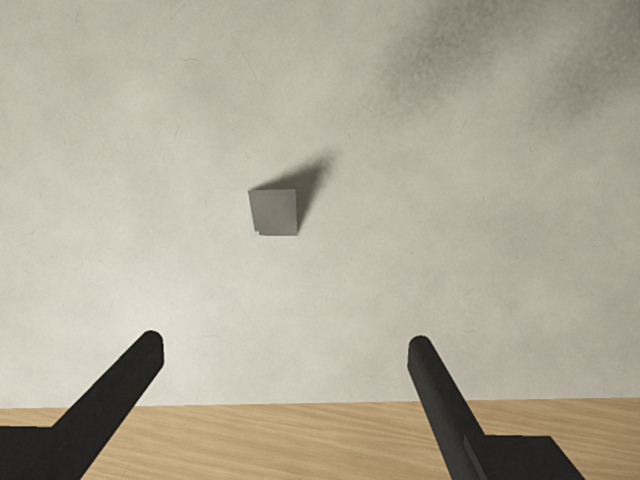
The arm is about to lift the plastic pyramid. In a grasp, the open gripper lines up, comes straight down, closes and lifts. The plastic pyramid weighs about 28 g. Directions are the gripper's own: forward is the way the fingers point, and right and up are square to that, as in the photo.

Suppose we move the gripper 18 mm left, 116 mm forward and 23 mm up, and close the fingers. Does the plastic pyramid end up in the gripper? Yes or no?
Yes
